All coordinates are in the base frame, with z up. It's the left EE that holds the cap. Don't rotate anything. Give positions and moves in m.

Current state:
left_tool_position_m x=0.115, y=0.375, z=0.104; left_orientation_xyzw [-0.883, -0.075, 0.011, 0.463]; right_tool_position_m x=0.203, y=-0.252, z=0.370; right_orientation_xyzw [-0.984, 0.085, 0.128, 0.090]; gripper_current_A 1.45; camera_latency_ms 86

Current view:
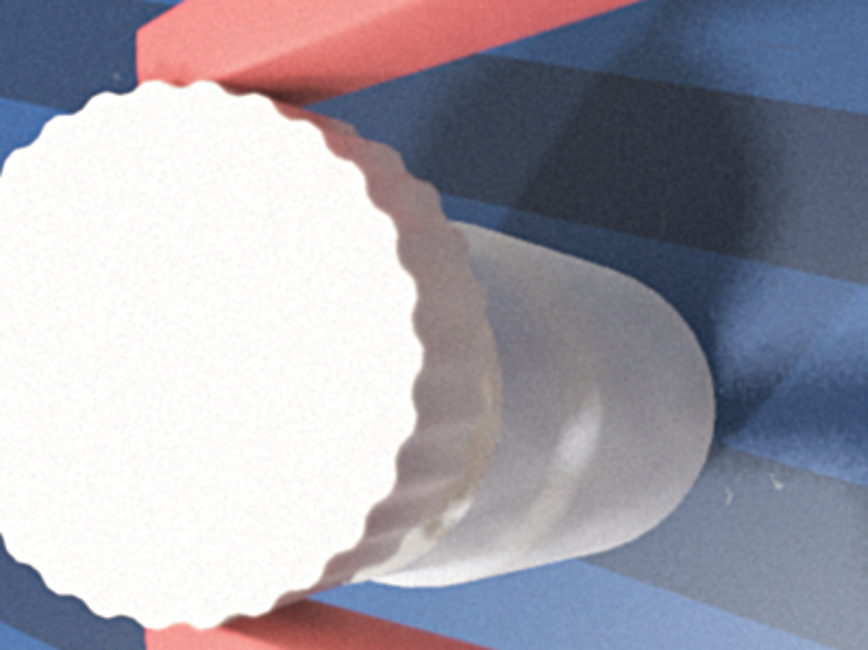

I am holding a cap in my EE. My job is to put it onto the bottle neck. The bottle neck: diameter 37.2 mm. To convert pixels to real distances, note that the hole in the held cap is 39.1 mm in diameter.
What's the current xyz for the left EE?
x=0.115, y=0.375, z=0.104
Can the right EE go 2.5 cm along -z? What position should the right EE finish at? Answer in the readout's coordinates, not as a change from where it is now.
x=0.203, y=-0.252, z=0.345
